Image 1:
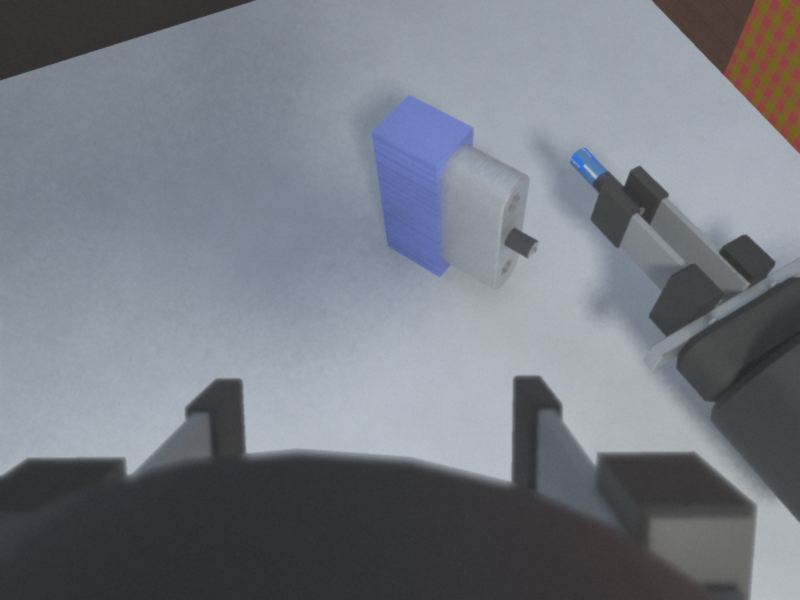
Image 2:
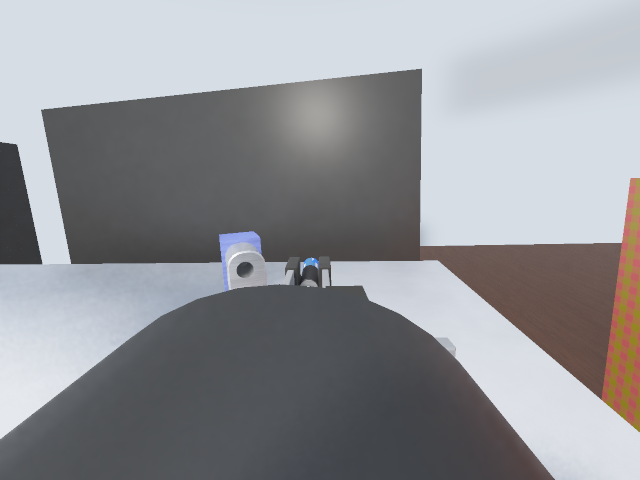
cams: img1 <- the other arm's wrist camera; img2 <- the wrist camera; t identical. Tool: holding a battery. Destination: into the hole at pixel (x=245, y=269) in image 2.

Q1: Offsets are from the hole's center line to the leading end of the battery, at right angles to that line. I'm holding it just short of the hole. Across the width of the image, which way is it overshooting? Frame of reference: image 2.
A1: To the right.

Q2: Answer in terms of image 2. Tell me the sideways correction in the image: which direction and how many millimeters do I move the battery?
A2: Left, 43.0 mm

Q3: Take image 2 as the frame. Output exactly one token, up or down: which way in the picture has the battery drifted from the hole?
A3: up

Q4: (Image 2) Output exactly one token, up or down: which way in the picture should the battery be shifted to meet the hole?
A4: down

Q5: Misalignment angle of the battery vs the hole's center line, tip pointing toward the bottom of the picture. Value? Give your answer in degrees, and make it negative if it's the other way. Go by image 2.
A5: -1.5

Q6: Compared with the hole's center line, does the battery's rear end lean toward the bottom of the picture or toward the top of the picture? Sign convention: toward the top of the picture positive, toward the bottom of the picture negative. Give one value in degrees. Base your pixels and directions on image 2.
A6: -1.5
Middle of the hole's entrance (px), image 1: [514, 202]
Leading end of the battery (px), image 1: [578, 155]
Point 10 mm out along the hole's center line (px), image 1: [532, 212]
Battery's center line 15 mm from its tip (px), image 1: [597, 175]
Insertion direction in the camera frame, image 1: [-0.79, -0.51, 0.34]
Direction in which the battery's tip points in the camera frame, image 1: [-0.51, -0.74, 0.44]
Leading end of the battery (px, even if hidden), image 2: [311, 264]
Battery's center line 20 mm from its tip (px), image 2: [310, 274]
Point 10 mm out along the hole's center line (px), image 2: [246, 273]
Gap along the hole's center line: 9.2 mm
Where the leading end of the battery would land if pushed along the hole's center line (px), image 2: [307, 261]
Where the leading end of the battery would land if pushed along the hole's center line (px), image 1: [561, 147]

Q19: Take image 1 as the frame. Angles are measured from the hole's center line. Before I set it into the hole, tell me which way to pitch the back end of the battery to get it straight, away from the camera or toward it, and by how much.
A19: Away from the camera by 13.4°

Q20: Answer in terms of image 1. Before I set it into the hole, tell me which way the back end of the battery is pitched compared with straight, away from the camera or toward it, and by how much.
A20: Toward the camera by 13.4°
